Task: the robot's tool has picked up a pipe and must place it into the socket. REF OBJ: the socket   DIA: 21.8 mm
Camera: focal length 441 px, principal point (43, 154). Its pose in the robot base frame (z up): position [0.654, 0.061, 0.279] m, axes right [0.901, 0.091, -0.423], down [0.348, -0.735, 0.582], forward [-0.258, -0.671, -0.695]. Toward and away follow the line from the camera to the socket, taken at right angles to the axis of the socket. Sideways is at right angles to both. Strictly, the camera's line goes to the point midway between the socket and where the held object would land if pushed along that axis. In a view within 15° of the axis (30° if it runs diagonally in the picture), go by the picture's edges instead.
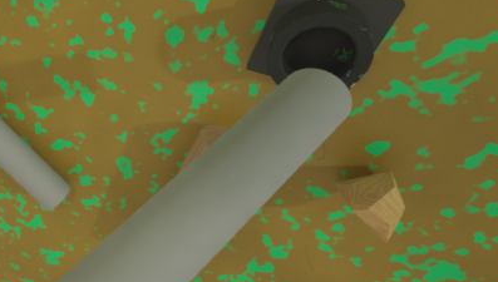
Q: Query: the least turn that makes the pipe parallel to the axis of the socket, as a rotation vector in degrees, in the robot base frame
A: [-13, 23, 0]
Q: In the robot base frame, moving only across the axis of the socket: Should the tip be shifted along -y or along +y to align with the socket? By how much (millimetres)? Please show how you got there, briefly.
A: Move right ≈ 0.9 mm, along [0.90, 0.44, 0.00]
Move to the far side ≈ -3.2 mm, along [0.44, -0.90, 0.00]
y: 0.9 × 0.44 + -3.2 × -0.9 = 3.3 mm
Answer: +y, 3.3 mm
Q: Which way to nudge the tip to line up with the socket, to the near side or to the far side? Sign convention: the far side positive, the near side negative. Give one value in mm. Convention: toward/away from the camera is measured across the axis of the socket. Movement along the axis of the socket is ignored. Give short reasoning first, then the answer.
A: Tip at (315, 98), socket at (317, 58)
Gap along the axis ≈ 22.0 mm
Pushed straight in, it lands at (314, 66)
Its miss has a component of 8.4 px to the far side
Scale that way ≈ 2.64 px/mm
Offset = 8.4 / 2.64 = 3.2 mm
Answer: -3.2
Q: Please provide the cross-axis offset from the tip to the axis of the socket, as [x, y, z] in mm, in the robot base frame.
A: [-0.6, 3.2, 0.0]
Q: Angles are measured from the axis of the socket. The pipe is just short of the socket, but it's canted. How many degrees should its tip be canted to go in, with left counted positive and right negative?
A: +26°
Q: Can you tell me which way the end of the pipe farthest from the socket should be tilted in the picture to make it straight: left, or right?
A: Right
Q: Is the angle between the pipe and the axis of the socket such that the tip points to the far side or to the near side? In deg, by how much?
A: Near side, 1 deg
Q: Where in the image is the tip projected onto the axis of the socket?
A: (318, 88)
